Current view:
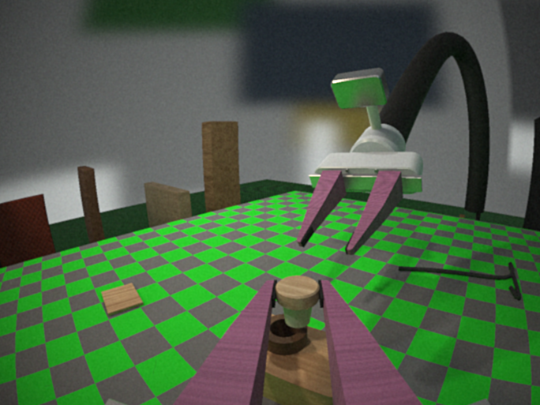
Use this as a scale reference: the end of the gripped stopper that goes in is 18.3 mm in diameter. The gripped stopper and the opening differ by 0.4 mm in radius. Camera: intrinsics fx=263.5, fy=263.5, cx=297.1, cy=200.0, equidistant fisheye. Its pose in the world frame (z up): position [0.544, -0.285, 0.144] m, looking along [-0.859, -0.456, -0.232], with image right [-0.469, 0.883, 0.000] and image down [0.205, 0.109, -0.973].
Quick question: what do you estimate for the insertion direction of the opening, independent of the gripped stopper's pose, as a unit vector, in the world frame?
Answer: [0.00, 0.00, -1.00]
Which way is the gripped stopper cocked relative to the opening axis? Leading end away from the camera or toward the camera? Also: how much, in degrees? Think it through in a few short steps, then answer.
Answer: If it were straight, the gripped stopper would be seen about 51° from end-on
It's seen about 51° from end-on
Its tail end leans 51 - 51 = 0°
Answer: 0 degrees
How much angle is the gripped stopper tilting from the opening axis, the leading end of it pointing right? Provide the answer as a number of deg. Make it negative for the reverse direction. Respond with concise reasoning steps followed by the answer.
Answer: Leading end at (297, 320)
20 mm back along its center line: (297, 294)
If it were straight, that would be at (297, 294)
The difference has a component of 0.0 px left
At about 1.67 px/mm, that's 0.0 / 1.67 = 0.0 mm
Its tail end leans asin(0.0 / 20) = 0° that way
Answer: 0
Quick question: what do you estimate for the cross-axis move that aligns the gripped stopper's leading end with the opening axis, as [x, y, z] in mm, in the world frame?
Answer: [3.8, -7.7, 0.0]
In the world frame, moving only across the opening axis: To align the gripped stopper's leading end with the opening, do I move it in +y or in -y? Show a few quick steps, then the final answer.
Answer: Move right ≈ -8.6 mm, along [-0.50, 0.87, 0.00]
Move away from the camera ≈ 0.5 mm, along [-0.87, -0.50, 0.00]
y: -8.6 × 0.87 + 0.5 × -0.5 = -7.7 mm
Answer: -y
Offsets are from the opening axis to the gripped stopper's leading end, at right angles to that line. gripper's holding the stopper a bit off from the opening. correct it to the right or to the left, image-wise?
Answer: to the left
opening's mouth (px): (284, 327)
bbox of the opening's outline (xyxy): [269, 318, 298, 337]
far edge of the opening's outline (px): (284, 318)
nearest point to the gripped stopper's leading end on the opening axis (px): (284, 319)
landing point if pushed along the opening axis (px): (297, 328)
